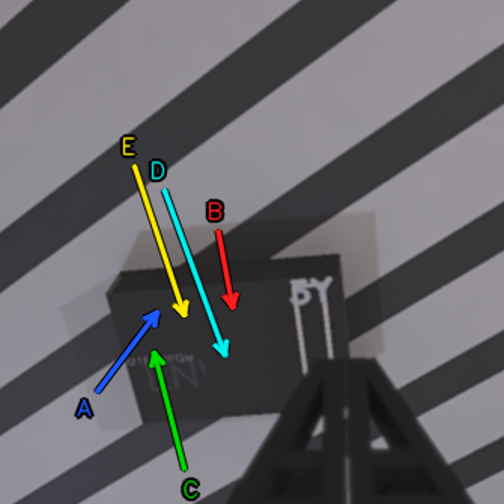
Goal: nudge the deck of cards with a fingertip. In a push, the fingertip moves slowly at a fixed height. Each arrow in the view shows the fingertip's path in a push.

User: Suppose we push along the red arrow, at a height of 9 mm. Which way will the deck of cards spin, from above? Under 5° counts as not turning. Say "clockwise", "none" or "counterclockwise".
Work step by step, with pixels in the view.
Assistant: The push goes from (218, 231) to (232, 307).
In the view, it goes mostly down.
The center of mass is at (238, 340).
The push's line passes through the center of mass.
Pushing down, through the center of mass, slides it with almost no turn.
Answer: none
